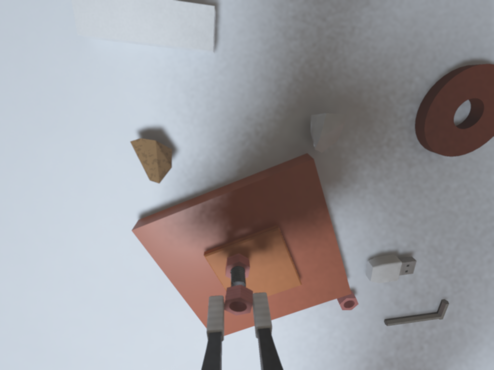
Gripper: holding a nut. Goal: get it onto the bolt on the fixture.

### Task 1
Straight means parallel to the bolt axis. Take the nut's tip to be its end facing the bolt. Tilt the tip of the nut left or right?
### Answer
Left
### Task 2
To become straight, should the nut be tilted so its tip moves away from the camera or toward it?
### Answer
It should be tilted so its tip moves away from the camera.
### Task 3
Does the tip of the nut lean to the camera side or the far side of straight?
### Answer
It leans to the camera side, by 6°.
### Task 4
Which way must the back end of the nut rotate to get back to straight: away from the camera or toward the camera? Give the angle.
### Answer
Toward the camera, 6°
